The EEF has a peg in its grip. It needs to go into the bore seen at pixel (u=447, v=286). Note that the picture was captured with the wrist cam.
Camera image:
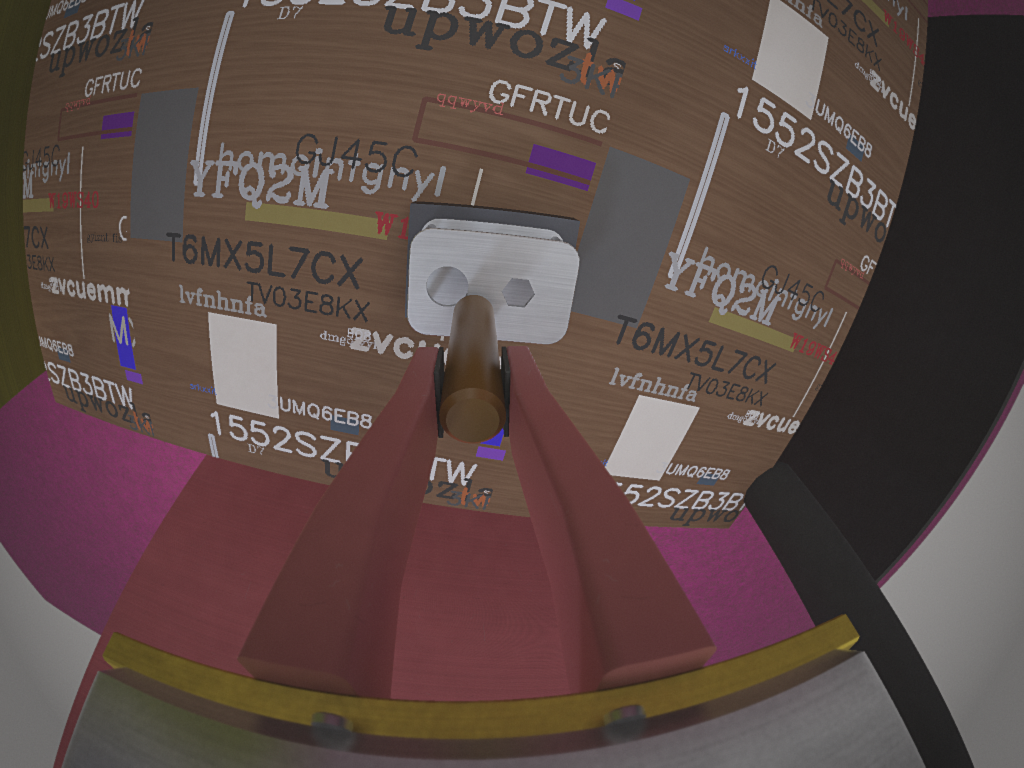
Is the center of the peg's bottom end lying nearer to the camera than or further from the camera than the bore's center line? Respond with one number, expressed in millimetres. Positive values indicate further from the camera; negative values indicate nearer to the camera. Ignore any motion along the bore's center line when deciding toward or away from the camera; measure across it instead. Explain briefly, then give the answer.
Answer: Tip at (473,312), bore at (447,286)
Gap along the axis ≈ 1.6 mm
Pushed straight in, it lands at (473,311)
Its miss has a component of 21.8 px further from the camera
Scale that way ≈ 2.08 px/mm
Offset = 21.8 / 2.08 = 10.5 mm
Answer: 10.5
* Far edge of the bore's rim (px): (445,306)
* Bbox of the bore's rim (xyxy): [426, 266, 468, 306]
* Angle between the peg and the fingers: 2 degrees
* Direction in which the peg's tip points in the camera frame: [-0.08, -0.49, 0.87]
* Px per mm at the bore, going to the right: 2.2
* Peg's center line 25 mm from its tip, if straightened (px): (473,333)
